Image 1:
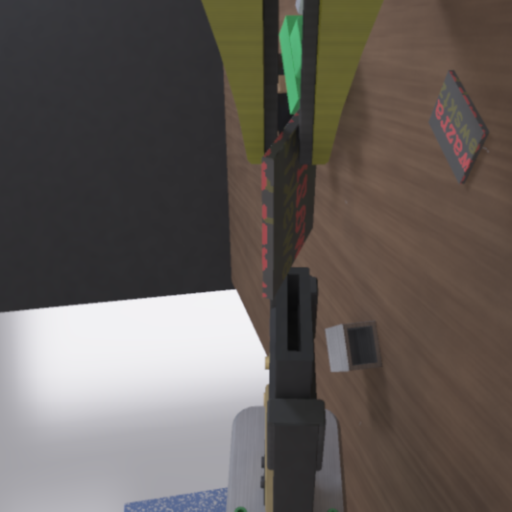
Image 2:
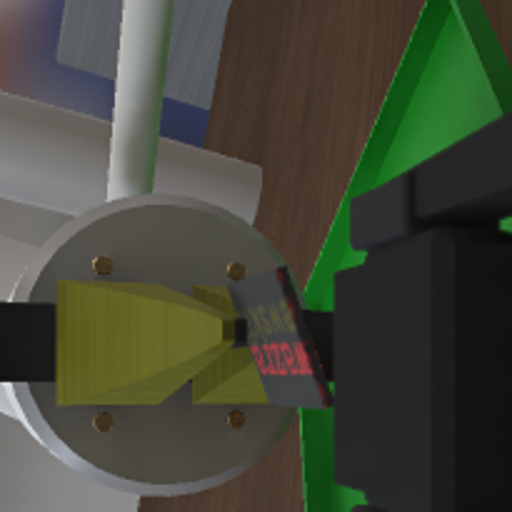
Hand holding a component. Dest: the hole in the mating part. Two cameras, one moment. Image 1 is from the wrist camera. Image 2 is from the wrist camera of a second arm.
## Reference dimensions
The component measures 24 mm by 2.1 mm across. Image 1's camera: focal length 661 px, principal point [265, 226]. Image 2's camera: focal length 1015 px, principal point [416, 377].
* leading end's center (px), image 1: [289, 261]
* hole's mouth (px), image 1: [293, 310]
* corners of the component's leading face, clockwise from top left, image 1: [304, 226], [313, 228], [272, 300], [262, 297]
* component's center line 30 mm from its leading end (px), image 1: [292, 133]
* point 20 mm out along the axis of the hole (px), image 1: [295, 244]
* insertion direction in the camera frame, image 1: [0.00, 0.78, 0.62]
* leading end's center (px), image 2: [305, 337]
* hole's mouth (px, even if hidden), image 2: [360, 377]
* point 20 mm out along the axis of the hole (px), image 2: [315, 377]
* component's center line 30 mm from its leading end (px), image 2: [255, 343]
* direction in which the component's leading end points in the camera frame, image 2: [0.41, 0.00, -0.91]
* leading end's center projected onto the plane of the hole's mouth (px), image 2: [351, 332]
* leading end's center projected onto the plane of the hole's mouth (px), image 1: [287, 330]

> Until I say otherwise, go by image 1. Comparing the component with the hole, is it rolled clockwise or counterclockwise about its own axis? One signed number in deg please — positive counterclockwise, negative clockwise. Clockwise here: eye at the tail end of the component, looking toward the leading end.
-21

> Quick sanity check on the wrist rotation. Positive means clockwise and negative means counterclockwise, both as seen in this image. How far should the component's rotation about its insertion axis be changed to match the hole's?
-21°

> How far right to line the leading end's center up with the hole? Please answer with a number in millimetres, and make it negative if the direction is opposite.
1.2

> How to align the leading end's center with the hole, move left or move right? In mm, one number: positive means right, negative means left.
1.2

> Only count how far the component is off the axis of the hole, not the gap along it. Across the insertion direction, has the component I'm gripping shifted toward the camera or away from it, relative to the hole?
It has shifted toward the camera.

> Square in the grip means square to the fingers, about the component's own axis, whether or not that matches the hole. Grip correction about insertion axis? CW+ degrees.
-21°

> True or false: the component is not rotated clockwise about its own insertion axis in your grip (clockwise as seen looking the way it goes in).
False

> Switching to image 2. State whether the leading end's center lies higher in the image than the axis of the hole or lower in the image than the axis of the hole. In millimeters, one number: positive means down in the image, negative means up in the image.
-6.6

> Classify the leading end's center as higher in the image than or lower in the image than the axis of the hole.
higher
